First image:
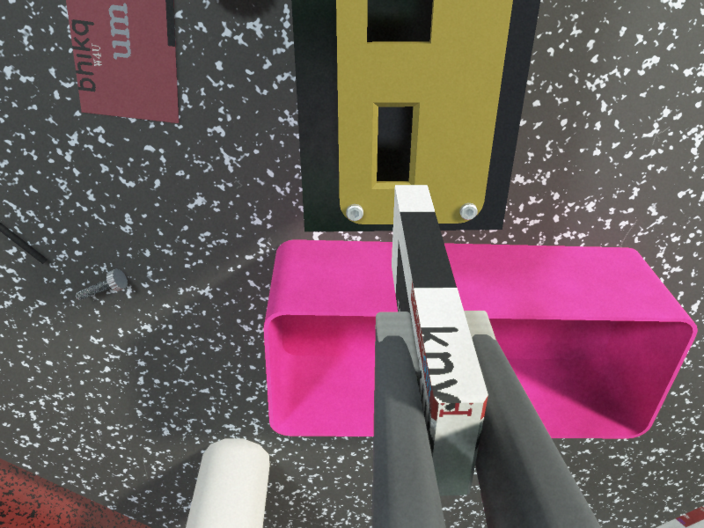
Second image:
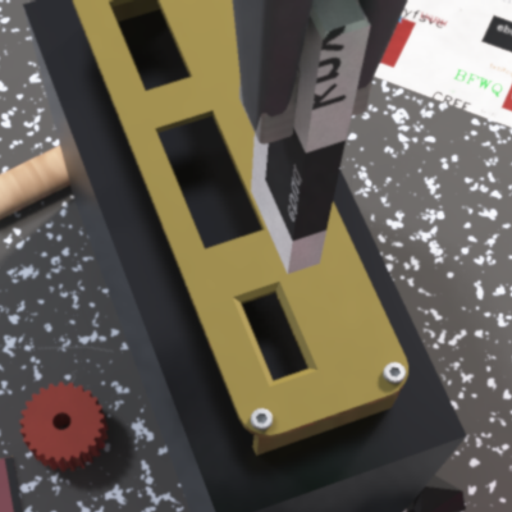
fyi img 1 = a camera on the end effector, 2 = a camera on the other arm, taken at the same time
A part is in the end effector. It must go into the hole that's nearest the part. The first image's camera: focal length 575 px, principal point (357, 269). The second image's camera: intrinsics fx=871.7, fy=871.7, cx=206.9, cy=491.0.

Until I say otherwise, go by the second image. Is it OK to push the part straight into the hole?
Yes. It's lined up and straight, so guide it straight in.

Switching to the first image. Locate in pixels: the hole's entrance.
(394, 147)

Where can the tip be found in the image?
(408, 225)

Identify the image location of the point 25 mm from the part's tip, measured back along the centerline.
(419, 280)

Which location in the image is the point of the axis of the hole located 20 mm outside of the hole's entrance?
(399, 172)

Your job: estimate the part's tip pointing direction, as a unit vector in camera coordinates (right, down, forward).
[-0.03, -0.56, 0.83]

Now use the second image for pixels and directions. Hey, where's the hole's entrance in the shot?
(274, 333)

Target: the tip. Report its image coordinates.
(284, 228)

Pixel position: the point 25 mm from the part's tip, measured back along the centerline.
(293, 161)

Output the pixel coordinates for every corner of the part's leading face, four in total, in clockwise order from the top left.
(255, 194), (280, 186), (315, 263), (289, 272)

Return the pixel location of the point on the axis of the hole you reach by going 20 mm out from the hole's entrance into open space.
(279, 300)

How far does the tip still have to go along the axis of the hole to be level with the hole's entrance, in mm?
54.9 mm

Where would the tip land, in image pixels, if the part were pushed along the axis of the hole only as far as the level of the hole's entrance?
(271, 331)

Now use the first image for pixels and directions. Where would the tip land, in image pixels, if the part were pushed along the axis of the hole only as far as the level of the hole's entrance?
(392, 145)
